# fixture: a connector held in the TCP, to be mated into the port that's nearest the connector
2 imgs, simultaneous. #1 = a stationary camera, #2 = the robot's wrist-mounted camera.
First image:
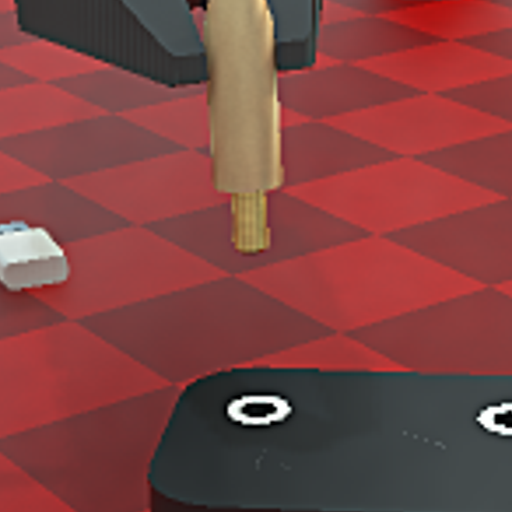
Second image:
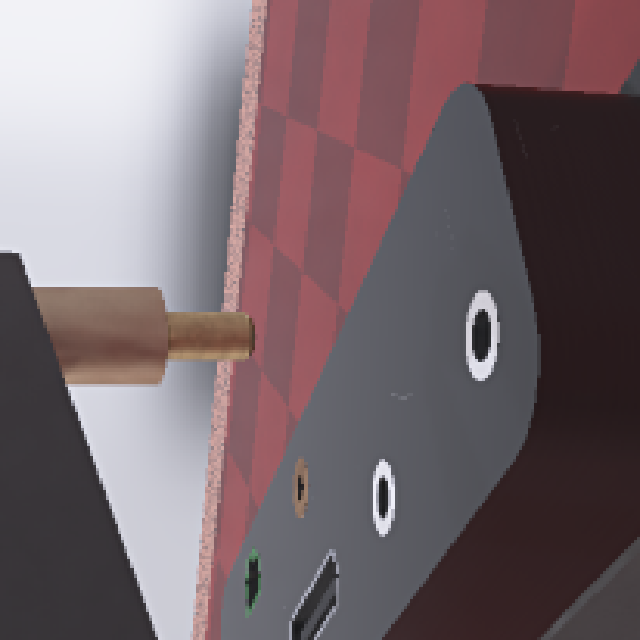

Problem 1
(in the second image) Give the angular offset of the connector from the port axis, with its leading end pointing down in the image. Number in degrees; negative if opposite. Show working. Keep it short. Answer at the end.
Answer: Leading end at x=250, y=336
20 mm back along its center line: x=78, y=336
If it were straight, that would be at x=77, y=325
The difference has a component of 10.4 px down in the image
At about 8.88 px/mm, that's 10.4 / 8.88 = 1.2 mm
Its rear end leans asin(1.2 / 20) = 3° that way, so its leading end points up in the image
So: -3
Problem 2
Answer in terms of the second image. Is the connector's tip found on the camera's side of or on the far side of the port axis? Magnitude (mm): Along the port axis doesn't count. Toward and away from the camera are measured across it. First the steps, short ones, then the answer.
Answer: The second image: leading end at x=250, y=336, port at x=481, y=335
The first image: leading end at x=251, y=250, port at x=258, y=409
Let g be the gap along the axis, d the offset away from the second image's camera, and s the offset downward in the second image
s ≈ 1.7 mm
In the second image it looks 25.2 mm out along the axis: 0.94 g + 0.35 d = 25.2
In the first image it looks -0.1 mm across the axis (right is positive): 0.73 d + 0.68 s = -0.1
Solving: g = 27.4 mm, d = -1.7 mm
So: camera's side, 1.7 mm
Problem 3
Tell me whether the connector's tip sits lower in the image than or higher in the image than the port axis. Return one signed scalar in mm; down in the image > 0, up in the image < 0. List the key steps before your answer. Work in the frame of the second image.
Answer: Leading end at x=250, y=336, port at x=481, y=335
Gap along the axis ≈ 27.5 mm
Pushed straight in, it lands at x=486, y=350
Its miss has a component of 14.5 px down in the image
Scale that way ≈ 8.67 px/mm
Offset = 14.5 / 8.67 = 1.7 mm
So: 1.7
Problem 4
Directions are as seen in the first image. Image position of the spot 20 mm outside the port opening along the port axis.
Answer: x=254, y=299
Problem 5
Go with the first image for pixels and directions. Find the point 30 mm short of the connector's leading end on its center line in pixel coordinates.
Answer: x=240, y=65
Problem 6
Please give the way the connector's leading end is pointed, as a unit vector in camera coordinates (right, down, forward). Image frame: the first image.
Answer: [0.04, 0.93, 0.35]
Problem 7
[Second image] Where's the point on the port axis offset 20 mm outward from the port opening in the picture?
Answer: x=312, y=325
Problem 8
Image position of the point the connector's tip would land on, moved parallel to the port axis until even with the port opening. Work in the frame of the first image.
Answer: x=257, y=403
